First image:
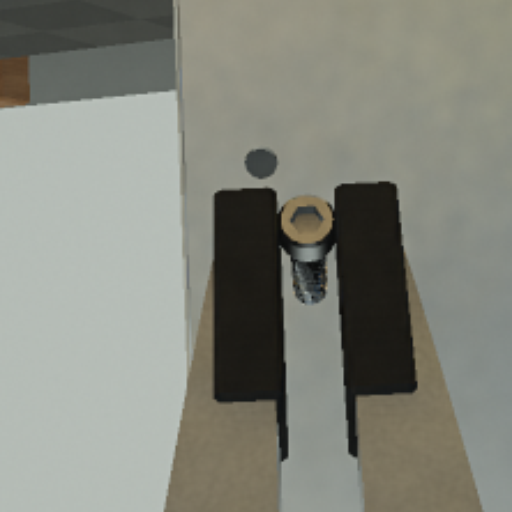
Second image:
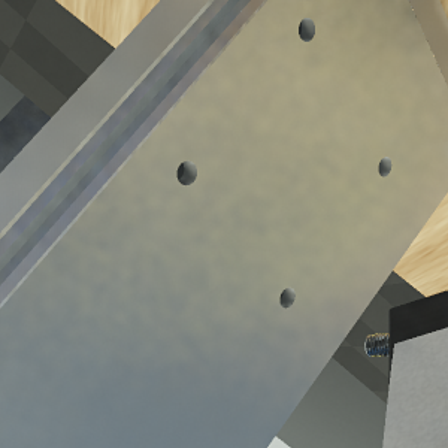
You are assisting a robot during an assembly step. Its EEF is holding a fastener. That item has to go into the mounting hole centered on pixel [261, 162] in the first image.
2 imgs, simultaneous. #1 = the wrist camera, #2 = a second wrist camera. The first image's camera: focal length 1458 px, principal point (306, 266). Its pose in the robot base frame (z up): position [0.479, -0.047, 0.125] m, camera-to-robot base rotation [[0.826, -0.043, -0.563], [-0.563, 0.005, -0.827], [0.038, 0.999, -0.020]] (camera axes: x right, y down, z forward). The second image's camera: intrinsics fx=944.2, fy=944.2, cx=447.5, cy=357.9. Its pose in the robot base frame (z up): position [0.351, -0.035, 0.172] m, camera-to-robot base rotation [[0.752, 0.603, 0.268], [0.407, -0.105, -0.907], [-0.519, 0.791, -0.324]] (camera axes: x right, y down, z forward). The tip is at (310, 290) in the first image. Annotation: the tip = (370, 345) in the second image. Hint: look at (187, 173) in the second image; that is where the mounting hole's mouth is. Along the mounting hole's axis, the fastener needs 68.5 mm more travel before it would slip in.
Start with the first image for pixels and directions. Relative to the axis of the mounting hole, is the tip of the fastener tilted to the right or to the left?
Right

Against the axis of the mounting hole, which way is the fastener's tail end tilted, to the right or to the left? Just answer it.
Left

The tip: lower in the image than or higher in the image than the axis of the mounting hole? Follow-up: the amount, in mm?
21.4 mm lower

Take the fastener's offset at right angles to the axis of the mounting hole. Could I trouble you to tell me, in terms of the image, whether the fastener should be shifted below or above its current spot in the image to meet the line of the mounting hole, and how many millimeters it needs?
Above, 21.4 mm

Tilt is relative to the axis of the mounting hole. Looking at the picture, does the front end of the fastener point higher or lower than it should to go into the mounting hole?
lower

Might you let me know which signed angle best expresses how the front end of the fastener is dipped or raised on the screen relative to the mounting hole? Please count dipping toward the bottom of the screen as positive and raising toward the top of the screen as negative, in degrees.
+21°
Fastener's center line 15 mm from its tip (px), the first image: (307, 239)
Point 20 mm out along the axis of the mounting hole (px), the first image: (265, 150)
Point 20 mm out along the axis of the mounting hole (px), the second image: (248, 190)
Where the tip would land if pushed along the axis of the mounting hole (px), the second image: (133, 256)
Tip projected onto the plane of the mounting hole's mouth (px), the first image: (283, 292)
